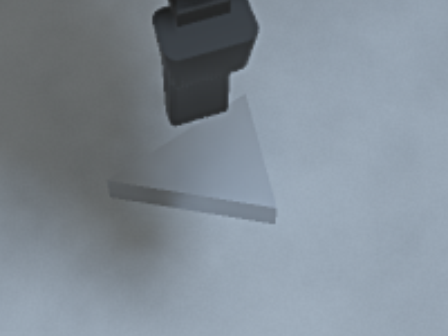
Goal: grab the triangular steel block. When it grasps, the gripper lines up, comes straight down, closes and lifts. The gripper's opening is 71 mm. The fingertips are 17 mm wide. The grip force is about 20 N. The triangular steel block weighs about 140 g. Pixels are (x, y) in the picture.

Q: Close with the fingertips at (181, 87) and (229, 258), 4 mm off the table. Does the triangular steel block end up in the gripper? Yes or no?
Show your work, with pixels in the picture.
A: Way in: clear.
The fingers overlap it by 10 mm from their tips.
Width at the pads: 35 mm
Once gripped, the pads press on it about 25° from head-on.
Weight: about 140 g
Center of mass: (210, 168), 2 mm horizontally from the middle of where it's gripped
The pads can hold that.
Answer: Yes
